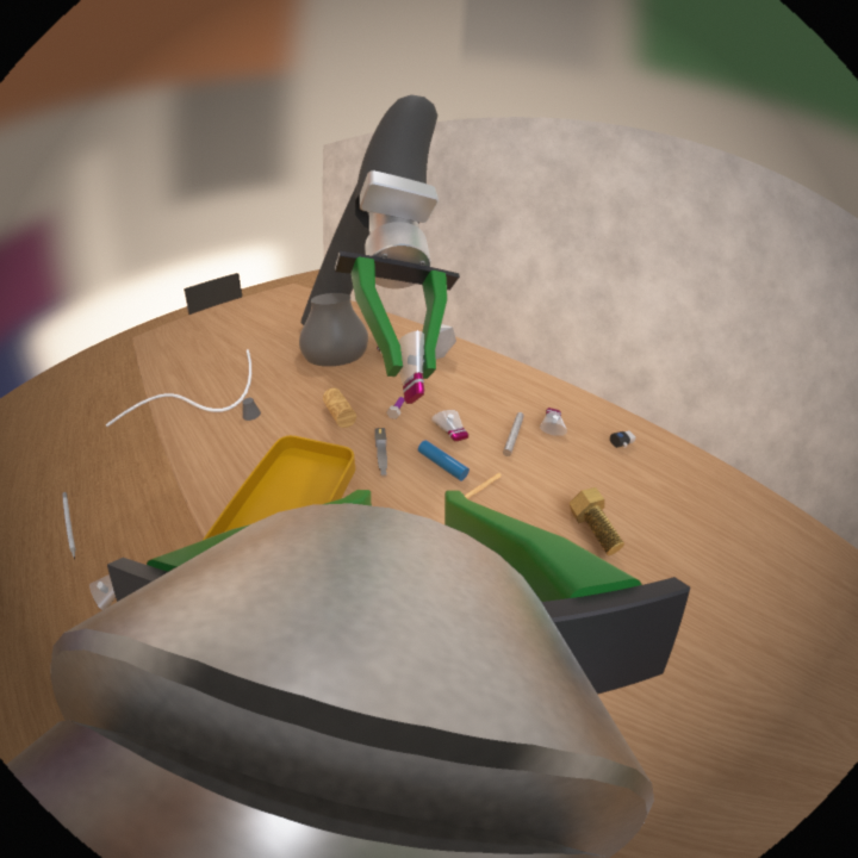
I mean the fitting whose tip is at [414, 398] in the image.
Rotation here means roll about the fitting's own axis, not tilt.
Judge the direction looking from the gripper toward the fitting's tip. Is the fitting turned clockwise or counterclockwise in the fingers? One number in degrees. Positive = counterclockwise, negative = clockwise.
8
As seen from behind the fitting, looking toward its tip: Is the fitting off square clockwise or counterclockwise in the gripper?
Counterclockwise
